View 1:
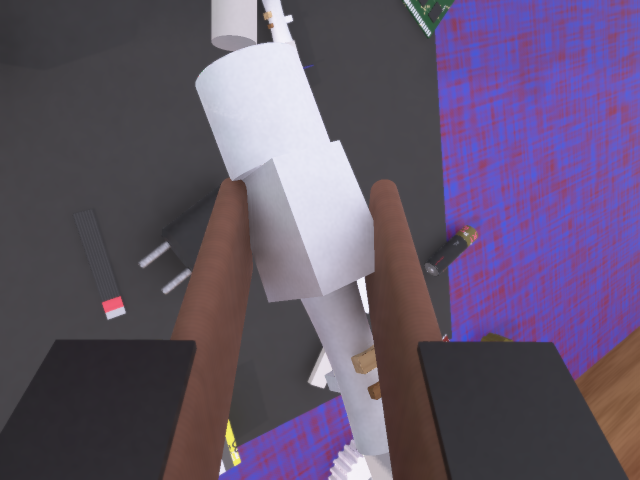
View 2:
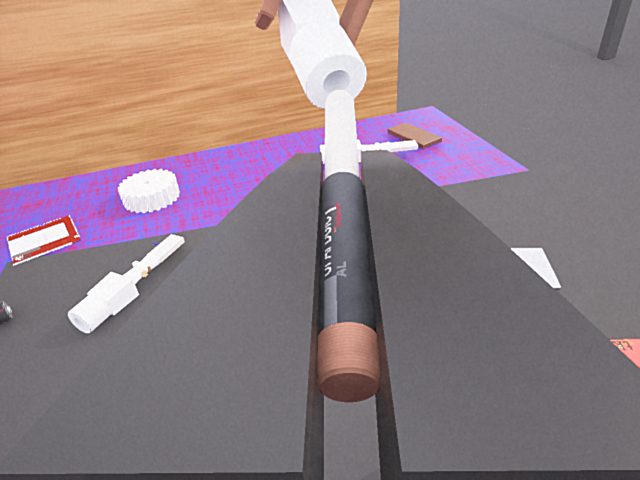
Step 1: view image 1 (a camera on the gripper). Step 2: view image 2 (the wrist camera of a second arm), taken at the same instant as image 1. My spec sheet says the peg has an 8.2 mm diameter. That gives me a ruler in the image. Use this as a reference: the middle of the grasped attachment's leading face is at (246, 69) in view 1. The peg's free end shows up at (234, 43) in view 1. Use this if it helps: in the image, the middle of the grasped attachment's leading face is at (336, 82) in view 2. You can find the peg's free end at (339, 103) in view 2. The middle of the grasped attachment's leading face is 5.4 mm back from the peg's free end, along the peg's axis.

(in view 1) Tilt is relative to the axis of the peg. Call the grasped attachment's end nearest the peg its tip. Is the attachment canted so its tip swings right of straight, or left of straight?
Left

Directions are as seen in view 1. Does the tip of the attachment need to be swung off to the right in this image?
Yes.

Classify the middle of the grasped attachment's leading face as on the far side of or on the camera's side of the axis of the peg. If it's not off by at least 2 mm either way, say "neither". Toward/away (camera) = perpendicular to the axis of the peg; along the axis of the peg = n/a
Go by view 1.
camera's side

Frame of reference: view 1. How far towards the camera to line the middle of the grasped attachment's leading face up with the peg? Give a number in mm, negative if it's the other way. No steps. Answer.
-3

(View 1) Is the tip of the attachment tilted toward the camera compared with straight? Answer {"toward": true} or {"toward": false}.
{"toward": false}

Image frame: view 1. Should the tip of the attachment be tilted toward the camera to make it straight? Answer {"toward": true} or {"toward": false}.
{"toward": true}

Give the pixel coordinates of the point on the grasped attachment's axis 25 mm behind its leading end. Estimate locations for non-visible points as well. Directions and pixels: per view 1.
(295, 200)

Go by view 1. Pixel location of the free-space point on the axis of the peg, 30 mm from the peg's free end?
(233, 207)

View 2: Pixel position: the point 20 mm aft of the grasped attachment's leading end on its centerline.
(316, 45)

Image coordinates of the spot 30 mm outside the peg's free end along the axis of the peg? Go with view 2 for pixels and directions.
(338, 61)

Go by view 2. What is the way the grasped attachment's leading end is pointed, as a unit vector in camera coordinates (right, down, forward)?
[0.29, 0.78, -0.55]

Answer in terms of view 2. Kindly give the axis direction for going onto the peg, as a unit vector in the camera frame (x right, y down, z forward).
[-0.02, 0.69, -0.73]

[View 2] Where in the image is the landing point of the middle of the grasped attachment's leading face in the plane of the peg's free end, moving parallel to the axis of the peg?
(336, 91)

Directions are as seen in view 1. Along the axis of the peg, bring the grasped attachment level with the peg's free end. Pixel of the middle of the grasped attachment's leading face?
(246, 38)
